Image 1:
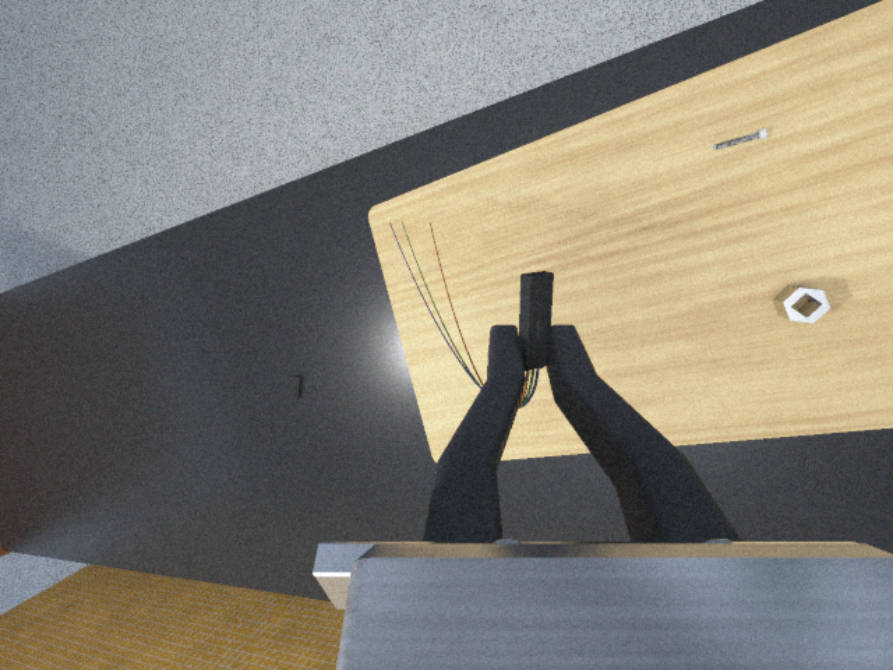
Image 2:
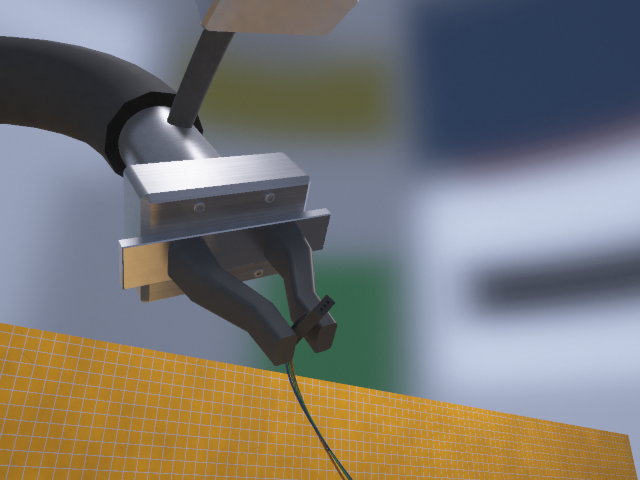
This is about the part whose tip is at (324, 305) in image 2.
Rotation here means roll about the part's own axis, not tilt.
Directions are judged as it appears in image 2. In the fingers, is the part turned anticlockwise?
Yes

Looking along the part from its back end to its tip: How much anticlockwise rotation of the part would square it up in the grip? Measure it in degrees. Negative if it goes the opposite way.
29

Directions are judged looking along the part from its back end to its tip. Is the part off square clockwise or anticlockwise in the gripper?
Clockwise
